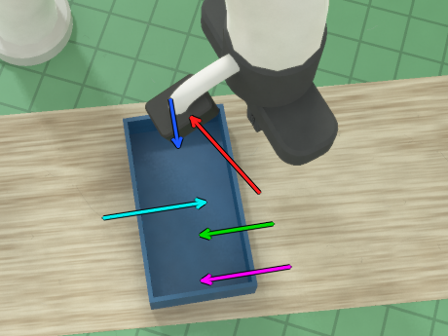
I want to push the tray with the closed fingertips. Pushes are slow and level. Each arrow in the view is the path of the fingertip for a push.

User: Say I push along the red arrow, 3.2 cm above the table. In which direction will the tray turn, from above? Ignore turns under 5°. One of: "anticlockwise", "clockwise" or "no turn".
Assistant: anticlockwise
